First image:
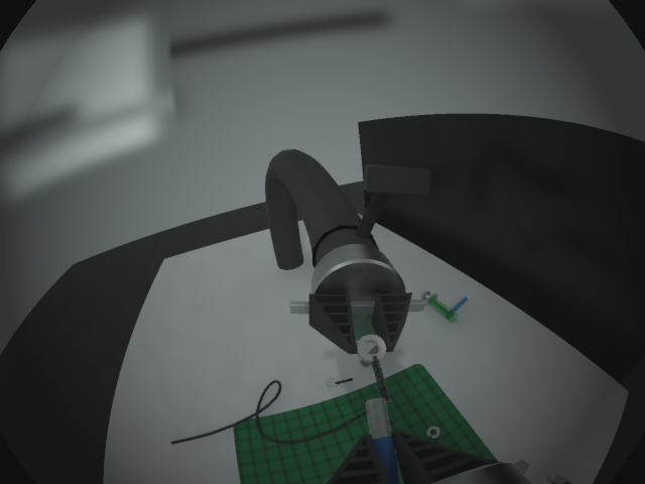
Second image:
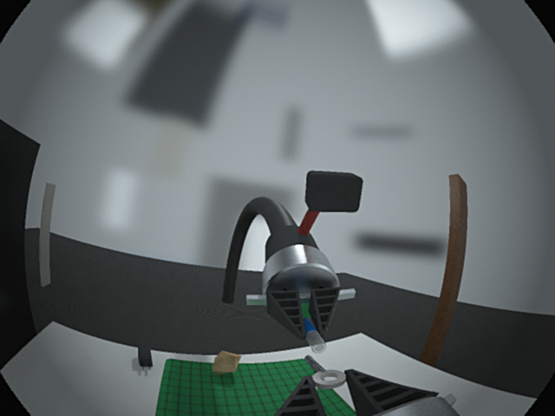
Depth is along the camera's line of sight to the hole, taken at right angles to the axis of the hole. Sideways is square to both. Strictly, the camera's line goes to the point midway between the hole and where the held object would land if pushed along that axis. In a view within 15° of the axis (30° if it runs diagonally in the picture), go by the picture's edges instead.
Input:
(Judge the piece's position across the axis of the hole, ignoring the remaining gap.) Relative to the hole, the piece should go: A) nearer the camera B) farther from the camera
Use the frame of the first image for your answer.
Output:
A

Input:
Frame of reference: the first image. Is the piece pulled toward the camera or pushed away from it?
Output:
pushed

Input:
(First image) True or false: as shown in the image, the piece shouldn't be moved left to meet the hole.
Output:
False

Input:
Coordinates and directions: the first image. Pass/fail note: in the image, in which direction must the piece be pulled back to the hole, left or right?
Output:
Left

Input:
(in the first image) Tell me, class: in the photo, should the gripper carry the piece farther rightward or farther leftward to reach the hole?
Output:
It should carry it farther leftward.

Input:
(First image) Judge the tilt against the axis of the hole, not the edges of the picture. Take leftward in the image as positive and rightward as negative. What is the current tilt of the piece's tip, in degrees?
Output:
-5°

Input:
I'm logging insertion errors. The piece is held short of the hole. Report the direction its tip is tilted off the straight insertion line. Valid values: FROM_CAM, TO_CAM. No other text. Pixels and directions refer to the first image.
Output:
FROM_CAM

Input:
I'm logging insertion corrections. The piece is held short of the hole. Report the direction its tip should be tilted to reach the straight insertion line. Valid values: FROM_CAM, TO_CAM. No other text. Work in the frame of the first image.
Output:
TO_CAM
